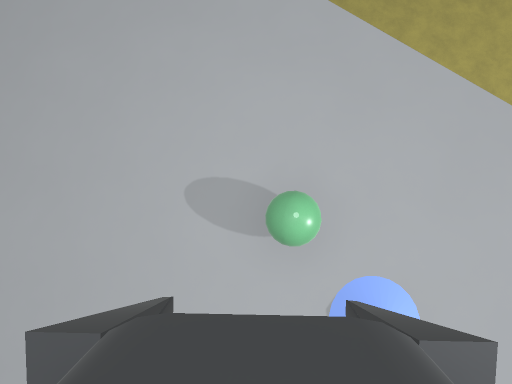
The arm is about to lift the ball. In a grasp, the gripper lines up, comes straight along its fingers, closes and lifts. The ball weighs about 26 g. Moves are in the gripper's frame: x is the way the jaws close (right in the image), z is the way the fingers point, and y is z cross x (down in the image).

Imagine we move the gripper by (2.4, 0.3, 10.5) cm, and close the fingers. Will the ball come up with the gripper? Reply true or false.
false

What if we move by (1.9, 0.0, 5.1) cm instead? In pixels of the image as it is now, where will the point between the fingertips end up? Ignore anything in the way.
(291, 270)

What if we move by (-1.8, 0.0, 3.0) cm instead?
(226, 280)

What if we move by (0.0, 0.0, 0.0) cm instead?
(259, 305)

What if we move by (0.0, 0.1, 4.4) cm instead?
(259, 274)
